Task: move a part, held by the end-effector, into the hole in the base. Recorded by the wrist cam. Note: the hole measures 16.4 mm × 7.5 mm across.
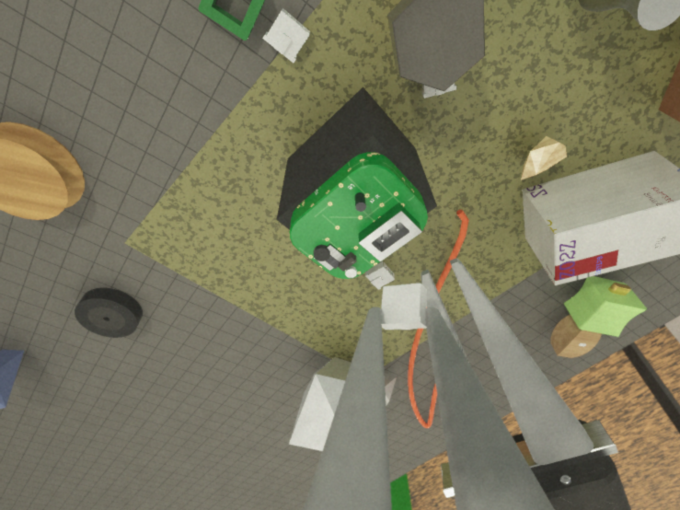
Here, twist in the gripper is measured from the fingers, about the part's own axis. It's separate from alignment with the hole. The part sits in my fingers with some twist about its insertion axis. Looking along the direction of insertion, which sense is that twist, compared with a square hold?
Counterclockwise
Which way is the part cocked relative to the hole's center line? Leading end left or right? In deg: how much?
right, 14°
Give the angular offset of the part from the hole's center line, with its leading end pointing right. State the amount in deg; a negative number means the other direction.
14
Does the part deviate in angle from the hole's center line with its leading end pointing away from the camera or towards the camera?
towards
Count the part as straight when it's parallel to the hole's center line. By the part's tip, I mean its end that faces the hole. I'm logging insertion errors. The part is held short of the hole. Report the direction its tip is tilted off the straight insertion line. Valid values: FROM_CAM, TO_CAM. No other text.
TO_CAM
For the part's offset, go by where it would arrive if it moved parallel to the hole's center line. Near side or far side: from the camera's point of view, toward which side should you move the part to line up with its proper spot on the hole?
Near side
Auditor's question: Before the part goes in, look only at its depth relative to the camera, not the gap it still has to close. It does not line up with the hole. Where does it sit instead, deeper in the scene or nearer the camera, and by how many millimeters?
Deeper in the scene, 2.8 mm
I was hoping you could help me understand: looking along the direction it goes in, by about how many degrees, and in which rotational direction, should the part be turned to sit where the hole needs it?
13° counterclockwise
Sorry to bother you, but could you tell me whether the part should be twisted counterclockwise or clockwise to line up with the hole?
Counterclockwise
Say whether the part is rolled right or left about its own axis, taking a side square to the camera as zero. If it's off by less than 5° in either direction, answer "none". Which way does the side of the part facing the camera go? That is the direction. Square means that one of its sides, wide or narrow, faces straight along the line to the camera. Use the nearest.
left
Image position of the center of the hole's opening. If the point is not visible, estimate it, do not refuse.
(390, 237)
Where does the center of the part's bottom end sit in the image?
(404, 287)
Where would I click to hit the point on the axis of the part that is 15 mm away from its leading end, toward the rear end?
(402, 325)
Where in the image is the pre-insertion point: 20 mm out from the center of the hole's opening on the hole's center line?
(396, 267)
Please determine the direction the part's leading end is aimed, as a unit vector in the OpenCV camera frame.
[0.11, -0.91, 0.39]
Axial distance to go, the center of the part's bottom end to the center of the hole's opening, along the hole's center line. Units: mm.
29.1 mm
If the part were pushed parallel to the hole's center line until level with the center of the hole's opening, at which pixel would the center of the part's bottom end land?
(395, 241)
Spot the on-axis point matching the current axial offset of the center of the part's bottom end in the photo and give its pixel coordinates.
(399, 283)
